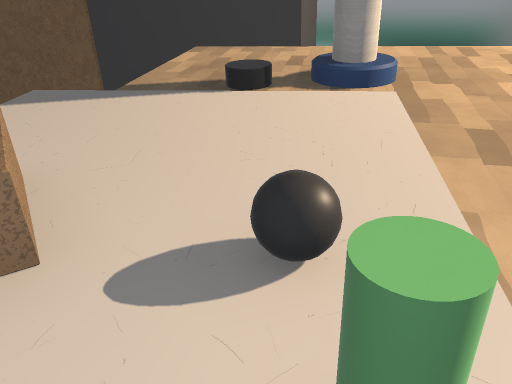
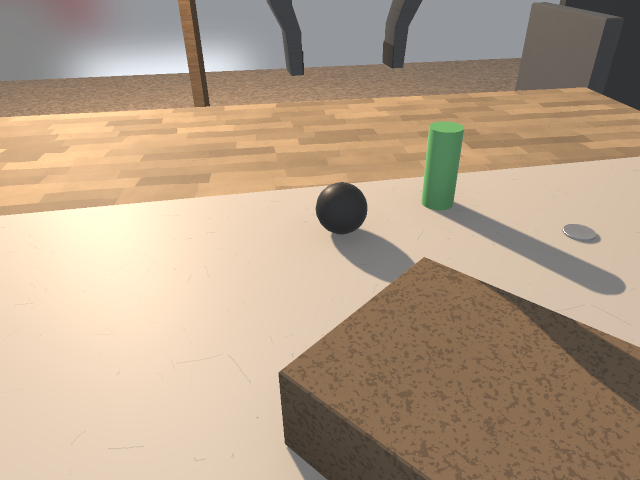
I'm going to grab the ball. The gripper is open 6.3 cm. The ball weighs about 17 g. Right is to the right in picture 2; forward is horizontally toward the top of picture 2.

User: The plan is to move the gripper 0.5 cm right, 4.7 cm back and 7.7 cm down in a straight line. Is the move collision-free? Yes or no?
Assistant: Yes
